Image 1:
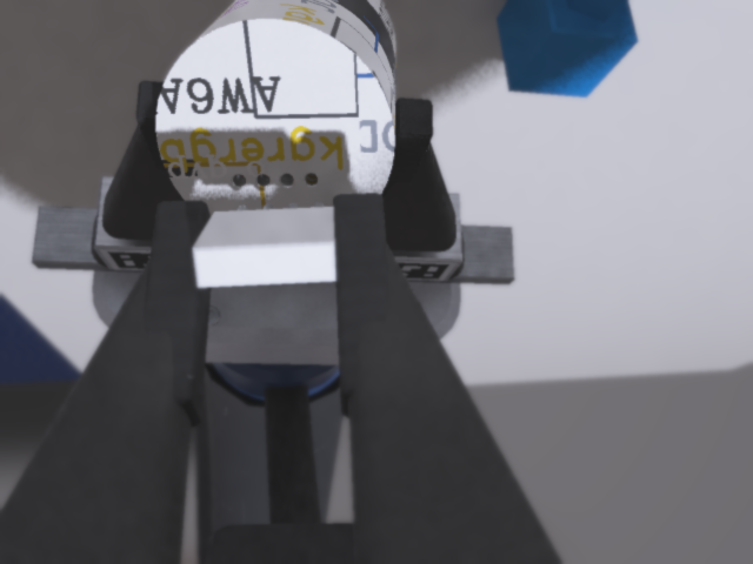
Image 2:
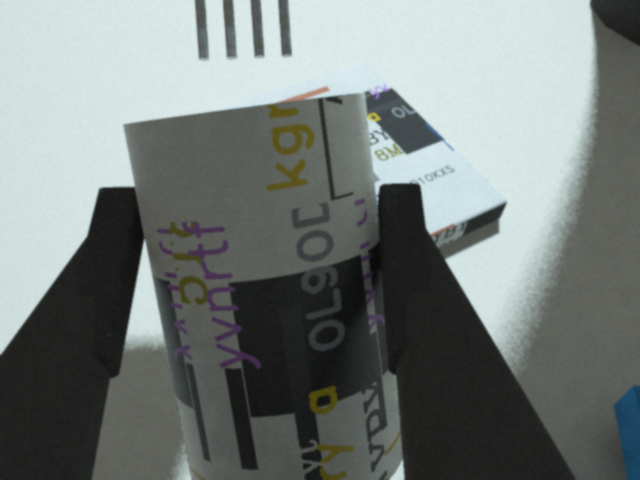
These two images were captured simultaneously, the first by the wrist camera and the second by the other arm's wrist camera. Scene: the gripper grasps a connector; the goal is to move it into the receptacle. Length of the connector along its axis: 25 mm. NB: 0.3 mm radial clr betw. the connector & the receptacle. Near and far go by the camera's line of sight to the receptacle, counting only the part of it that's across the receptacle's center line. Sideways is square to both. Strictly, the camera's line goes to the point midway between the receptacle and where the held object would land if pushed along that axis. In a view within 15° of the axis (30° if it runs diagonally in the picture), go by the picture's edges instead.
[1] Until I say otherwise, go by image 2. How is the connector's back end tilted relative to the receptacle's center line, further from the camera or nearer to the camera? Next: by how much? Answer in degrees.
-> further, 11 degrees
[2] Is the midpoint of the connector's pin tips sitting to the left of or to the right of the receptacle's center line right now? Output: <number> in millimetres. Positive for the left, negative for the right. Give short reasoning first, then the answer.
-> Leading end at (245, 57), receptacle at (241, 108)
Gap along the axis ≈ 6.2 mm
Pushed straight in, it lands at (253, 106)
Its miss has a component of 12.0 px to the right
Scale that way ≈ 7.69 px/mm
Offset = 12.0 / 7.69 = 1.6 mm
Answer: -1.6
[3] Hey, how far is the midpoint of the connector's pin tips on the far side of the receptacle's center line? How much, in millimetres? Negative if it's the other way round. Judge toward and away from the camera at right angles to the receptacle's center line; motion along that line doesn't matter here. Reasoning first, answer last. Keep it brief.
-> Image 2: leading end at (245, 57), receptacle at (241, 108)
Image 1: leading end at (280, 208), receptacle at (275, 180)
Let g be the gap along the axis, d the offset away from image 2's camera, and s the offset to the right in image 2
s ≈ 1.6 mm
In image 2 it looks 6.2 mm out along the axis: 1.0 g - 0.01 d = 6.2
In image 1 it looks 3.3 mm out along the axis: 0.42 g - 0.83 d - 0.36 s = 3.3
Solving: g = 6.2 mm, d = -1.5 mm
Answer: -1.5
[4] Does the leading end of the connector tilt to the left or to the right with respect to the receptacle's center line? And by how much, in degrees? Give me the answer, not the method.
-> left, 5 degrees
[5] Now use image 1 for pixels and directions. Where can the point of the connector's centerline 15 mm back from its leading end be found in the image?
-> (272, 239)
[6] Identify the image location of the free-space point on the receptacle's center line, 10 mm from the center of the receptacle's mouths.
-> (264, 210)
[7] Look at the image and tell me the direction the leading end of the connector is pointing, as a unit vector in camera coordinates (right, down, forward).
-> [-0.05, -0.35, 0.94]
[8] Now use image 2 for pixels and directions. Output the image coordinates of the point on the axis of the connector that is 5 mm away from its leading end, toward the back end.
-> (243, 18)
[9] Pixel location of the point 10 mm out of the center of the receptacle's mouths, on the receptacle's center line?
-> (229, 29)
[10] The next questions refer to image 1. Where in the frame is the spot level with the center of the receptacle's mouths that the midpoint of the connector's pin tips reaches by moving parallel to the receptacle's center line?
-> (286, 189)
